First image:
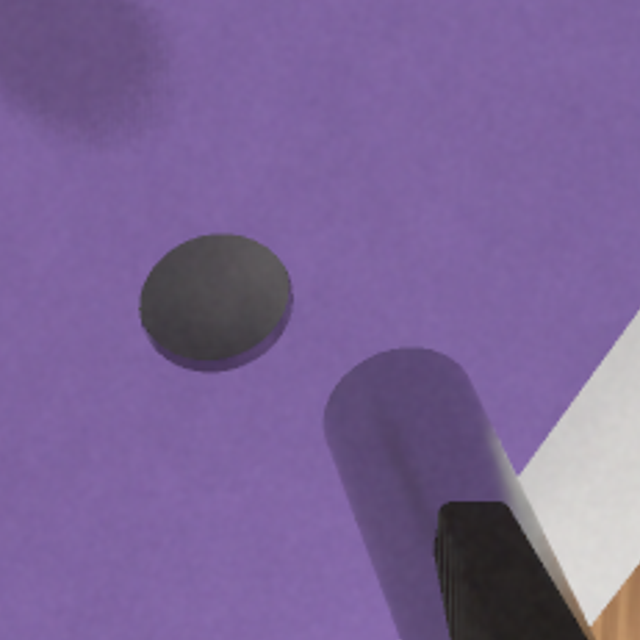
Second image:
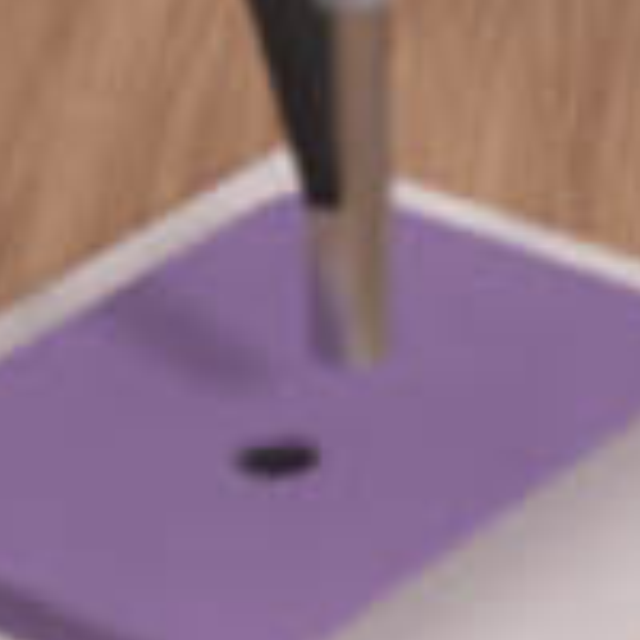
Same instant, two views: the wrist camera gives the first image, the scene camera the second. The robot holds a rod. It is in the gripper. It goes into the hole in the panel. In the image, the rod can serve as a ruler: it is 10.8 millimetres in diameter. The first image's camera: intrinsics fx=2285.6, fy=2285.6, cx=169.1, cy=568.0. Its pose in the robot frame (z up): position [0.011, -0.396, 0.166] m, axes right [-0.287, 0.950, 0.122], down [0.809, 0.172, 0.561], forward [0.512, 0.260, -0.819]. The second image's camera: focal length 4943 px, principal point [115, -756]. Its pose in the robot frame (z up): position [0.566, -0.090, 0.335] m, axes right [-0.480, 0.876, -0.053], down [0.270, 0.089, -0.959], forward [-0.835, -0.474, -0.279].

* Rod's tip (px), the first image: [399, 414]
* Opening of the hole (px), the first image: [216, 304]
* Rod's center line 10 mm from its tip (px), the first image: [434, 496]
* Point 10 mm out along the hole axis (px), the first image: [236, 370]
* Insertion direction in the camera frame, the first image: [-0.12, -0.56, 0.82]
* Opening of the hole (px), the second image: [275, 454]
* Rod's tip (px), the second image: [352, 345]
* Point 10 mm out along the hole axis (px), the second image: [272, 382]
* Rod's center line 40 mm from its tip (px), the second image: [346, 56]
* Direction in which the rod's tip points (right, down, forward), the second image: [0.03, 0.95, 0.32]
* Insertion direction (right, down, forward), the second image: [0.05, 0.96, 0.28]
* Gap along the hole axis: 16.2 mm
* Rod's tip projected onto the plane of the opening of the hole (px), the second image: [357, 462]
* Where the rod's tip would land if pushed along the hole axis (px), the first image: [355, 305]
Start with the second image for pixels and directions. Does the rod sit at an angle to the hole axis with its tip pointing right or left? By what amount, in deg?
Left, 1°
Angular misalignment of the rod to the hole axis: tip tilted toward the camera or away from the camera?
Away
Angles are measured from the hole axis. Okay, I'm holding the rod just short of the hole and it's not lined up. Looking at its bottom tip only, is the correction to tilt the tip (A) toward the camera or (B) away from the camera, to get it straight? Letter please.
A
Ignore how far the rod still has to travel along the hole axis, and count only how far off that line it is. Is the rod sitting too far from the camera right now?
No
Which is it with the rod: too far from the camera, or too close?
Too close to the camera, 2.8 mm.
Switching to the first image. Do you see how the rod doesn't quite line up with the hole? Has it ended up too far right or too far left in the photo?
It's ended up too far right.
